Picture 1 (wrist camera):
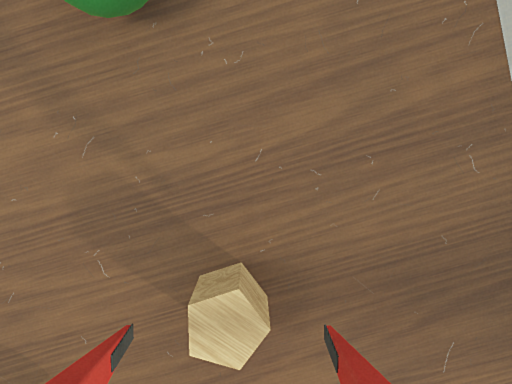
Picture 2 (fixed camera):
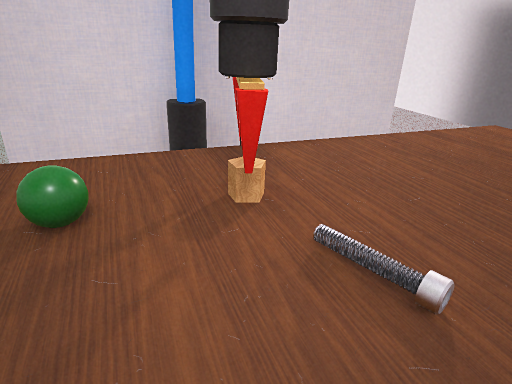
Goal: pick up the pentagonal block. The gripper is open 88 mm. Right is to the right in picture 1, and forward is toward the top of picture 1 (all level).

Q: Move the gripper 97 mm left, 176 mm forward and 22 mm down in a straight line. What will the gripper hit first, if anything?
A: The ball
